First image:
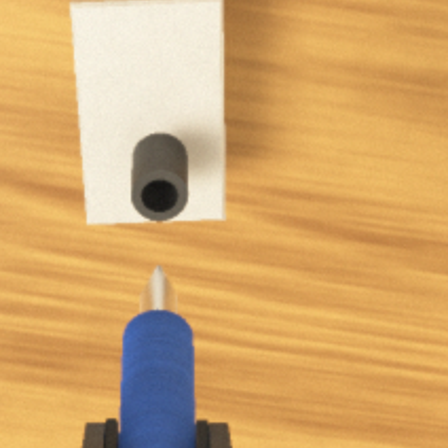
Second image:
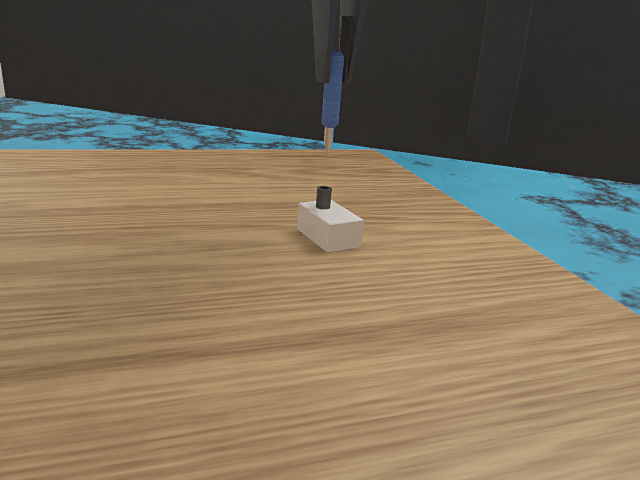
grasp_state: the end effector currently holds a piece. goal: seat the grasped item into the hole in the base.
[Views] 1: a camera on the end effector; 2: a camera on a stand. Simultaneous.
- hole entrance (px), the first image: (159,196)
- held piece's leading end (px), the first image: (158,267)
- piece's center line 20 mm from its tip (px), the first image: (158,348)
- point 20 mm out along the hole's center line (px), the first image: (159,265)
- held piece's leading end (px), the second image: (327,154)
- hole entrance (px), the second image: (324,187)
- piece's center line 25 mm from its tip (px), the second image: (330,110)
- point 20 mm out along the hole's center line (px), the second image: (327,155)
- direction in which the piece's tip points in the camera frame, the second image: [-0.08, 0.92, 0.38]
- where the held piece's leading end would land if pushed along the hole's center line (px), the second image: (324,187)
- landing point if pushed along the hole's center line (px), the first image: (159,196)
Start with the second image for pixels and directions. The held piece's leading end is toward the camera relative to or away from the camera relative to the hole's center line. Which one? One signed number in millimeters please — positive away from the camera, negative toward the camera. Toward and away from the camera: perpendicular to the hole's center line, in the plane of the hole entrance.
0.0
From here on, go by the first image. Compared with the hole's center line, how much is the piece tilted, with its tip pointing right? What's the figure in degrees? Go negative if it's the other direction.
0
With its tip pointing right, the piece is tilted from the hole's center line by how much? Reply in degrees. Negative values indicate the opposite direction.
0
